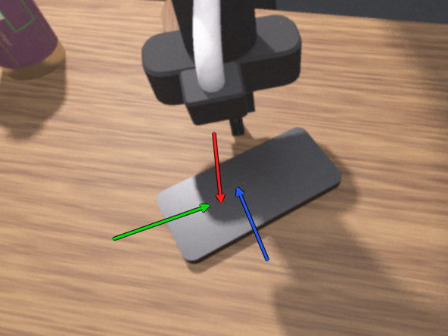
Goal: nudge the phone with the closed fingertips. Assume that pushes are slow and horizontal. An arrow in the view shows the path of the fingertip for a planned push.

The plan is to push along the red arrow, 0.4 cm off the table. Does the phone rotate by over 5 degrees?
Yes.
